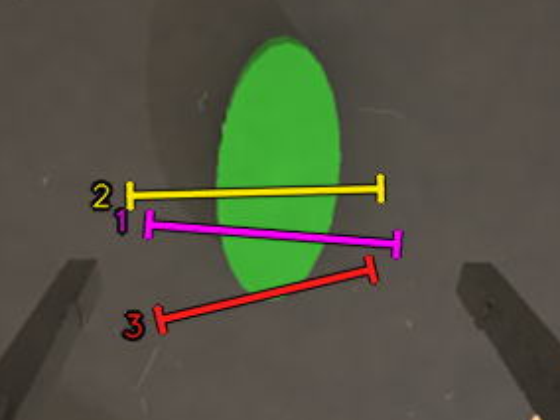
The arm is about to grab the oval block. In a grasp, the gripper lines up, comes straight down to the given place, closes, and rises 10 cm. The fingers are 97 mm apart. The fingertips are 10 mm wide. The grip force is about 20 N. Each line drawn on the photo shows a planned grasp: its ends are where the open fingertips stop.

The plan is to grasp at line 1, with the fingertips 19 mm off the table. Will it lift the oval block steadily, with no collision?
No.
